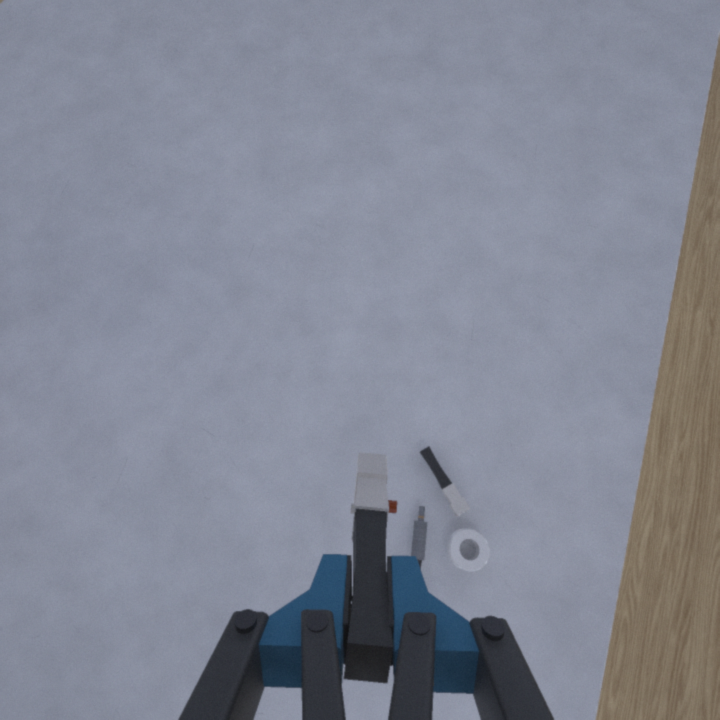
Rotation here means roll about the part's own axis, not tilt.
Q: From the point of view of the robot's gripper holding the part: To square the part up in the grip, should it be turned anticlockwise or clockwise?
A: Anticlockwise

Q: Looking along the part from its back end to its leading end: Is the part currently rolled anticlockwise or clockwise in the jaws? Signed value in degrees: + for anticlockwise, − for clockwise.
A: -5

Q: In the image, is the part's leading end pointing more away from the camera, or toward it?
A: Away
